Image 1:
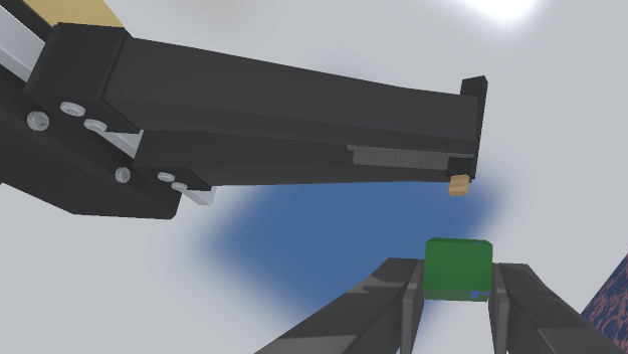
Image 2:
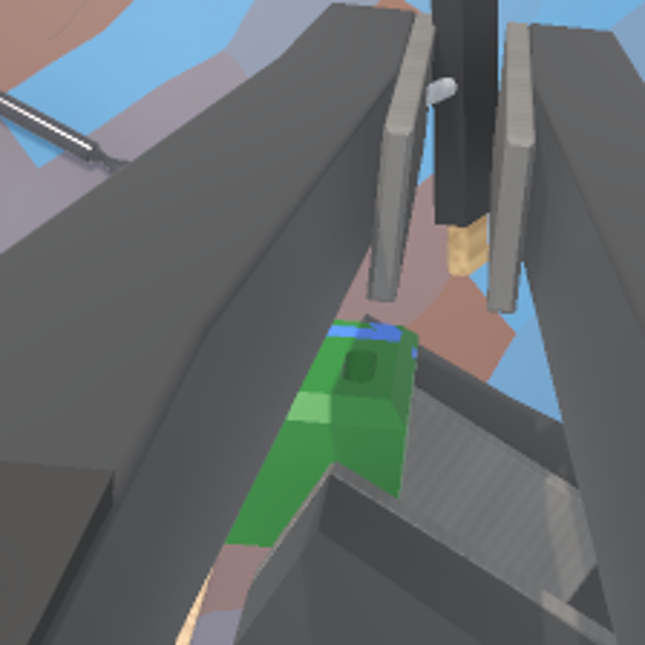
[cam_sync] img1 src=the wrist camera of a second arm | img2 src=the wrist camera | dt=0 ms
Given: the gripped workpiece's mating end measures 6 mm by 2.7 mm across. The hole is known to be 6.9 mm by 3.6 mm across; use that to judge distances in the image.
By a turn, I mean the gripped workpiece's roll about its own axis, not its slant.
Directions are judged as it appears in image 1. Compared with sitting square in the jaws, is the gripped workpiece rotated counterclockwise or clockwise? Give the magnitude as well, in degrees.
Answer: Counterclockwise, 25.8°
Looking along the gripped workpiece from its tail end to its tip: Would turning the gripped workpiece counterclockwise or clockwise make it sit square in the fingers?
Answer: Counterclockwise
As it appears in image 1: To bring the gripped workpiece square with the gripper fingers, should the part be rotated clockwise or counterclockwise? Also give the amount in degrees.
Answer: Clockwise, 25.8°
